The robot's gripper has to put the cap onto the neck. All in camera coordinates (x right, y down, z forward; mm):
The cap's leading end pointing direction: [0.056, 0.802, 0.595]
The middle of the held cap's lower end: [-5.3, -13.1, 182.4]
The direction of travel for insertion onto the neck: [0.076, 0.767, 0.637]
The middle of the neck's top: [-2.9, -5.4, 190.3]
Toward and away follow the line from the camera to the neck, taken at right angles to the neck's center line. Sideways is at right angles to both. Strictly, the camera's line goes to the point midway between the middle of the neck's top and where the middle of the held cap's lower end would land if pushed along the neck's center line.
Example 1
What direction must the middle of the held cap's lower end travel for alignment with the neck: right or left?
Right
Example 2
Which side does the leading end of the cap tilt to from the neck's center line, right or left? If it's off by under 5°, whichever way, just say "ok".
ok
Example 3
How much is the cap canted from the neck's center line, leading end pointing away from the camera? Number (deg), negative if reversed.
-3
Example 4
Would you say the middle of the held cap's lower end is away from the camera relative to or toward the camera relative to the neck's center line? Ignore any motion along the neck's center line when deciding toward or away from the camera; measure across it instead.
Toward
